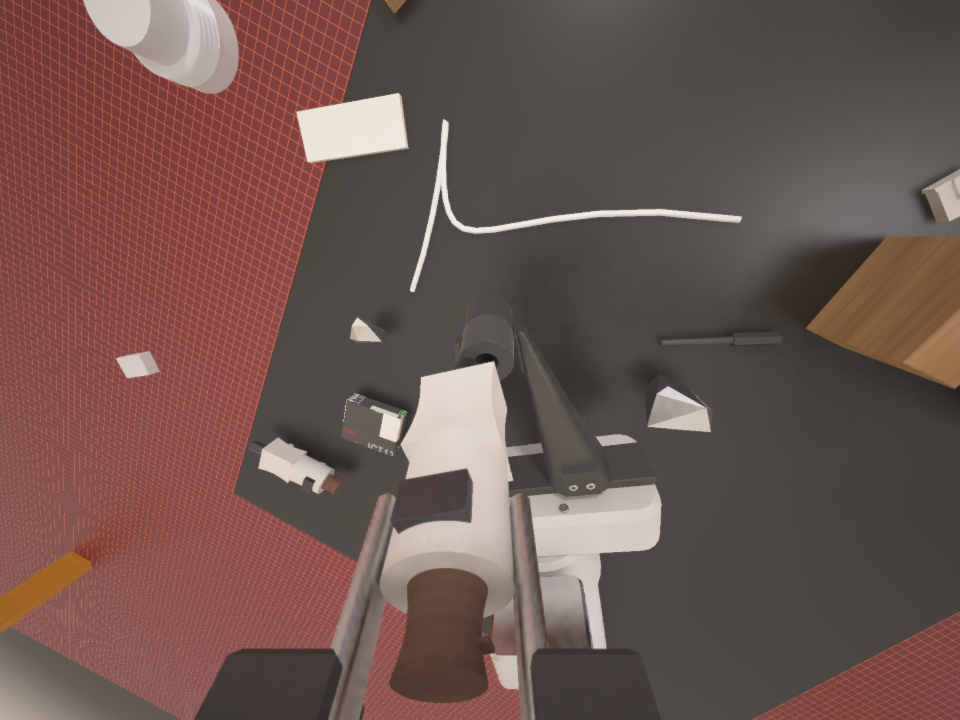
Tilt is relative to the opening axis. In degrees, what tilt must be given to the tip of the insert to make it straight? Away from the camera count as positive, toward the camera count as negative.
-9°

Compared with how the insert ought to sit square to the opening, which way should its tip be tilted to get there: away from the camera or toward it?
Toward it

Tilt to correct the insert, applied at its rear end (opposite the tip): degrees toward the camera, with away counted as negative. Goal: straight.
-9°

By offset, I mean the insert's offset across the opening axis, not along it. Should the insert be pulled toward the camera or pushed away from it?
pulled

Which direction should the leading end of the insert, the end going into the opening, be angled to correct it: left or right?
right

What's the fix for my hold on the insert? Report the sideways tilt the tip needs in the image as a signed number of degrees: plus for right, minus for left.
2°

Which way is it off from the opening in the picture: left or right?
Left

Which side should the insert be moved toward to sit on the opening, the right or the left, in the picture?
right
